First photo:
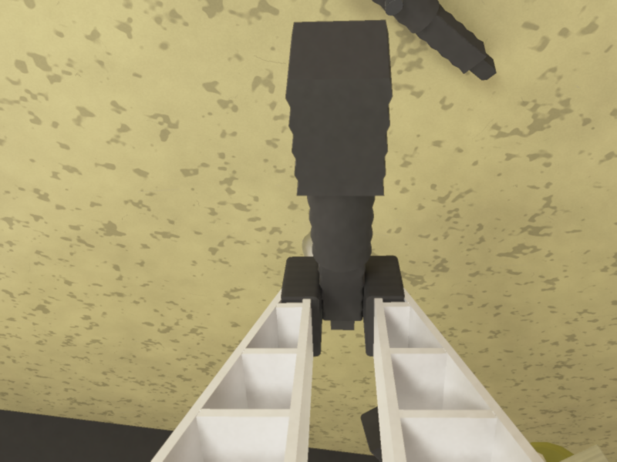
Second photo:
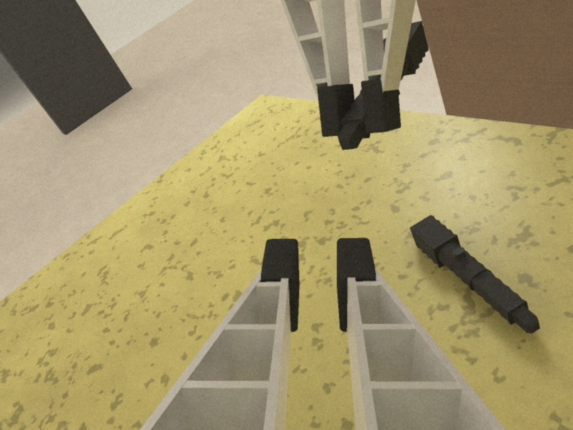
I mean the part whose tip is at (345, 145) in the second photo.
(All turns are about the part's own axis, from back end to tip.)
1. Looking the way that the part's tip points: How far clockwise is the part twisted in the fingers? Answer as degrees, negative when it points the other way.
1
